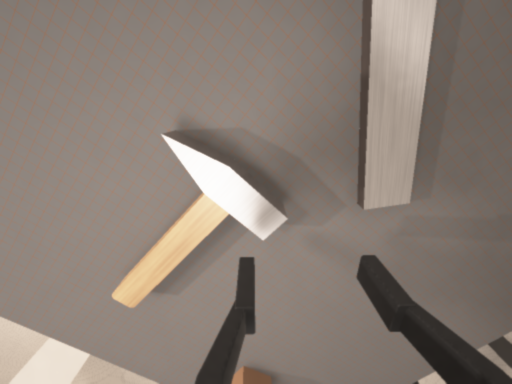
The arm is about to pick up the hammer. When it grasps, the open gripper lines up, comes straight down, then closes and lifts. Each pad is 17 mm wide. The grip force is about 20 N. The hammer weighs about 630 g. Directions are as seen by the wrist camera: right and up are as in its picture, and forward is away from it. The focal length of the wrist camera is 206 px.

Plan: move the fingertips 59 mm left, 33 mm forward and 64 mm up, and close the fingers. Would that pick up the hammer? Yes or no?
Yes
